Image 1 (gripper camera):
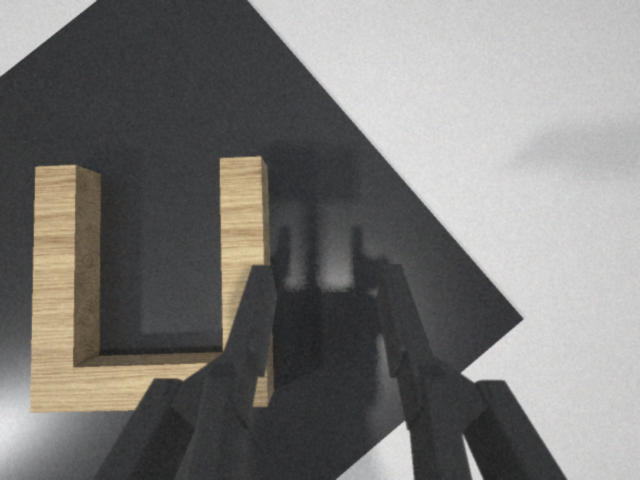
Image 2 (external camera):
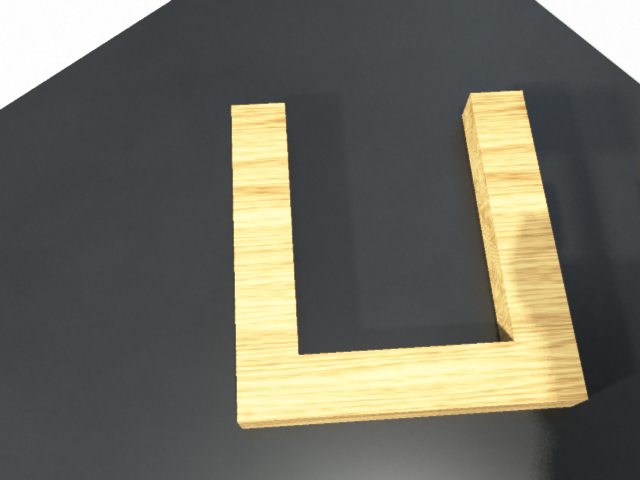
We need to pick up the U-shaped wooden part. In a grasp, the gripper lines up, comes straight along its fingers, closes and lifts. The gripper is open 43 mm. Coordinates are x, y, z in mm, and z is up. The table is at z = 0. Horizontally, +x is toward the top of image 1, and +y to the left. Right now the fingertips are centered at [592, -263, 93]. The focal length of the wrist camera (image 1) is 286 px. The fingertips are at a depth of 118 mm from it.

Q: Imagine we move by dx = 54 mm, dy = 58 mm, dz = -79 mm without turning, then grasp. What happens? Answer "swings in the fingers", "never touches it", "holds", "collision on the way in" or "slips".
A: holds

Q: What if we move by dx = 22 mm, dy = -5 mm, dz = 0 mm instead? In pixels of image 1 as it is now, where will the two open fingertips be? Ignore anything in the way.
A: [287, 228] and [390, 227]

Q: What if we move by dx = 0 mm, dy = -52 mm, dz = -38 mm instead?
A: [382, 275] and [462, 275]

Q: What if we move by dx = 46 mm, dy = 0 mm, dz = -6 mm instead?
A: [277, 176] and [375, 175]

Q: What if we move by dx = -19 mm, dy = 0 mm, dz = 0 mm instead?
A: [274, 327] and [379, 327]
